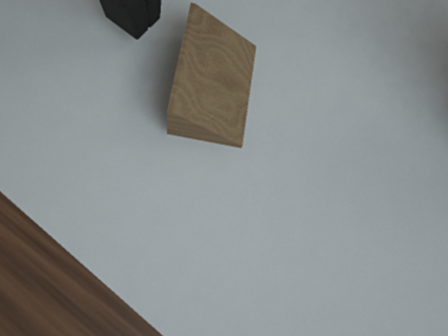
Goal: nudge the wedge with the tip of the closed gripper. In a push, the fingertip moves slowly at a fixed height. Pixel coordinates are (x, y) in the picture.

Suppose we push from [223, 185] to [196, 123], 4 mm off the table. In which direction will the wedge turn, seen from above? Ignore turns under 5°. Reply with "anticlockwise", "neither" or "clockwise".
clockwise
